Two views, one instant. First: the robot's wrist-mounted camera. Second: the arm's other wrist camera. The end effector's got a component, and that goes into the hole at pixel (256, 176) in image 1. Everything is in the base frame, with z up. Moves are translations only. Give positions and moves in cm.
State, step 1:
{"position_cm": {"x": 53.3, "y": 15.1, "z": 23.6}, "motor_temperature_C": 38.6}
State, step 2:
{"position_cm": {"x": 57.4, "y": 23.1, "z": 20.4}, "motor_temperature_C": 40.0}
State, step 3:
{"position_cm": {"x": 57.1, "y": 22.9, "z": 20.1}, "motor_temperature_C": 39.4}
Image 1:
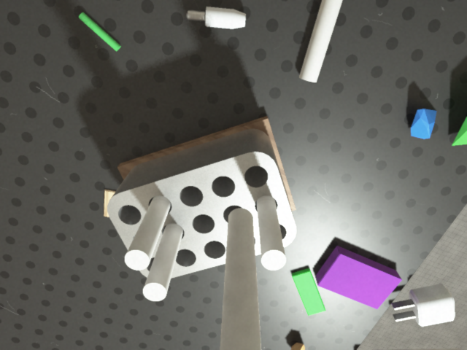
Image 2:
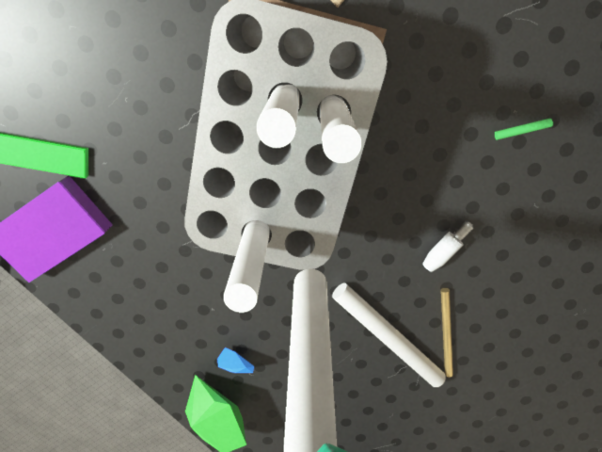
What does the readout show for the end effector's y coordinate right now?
22.9
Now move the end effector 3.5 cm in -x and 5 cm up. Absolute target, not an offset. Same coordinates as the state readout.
{"x": 53.6, "y": 22.9, "z": 25.1}
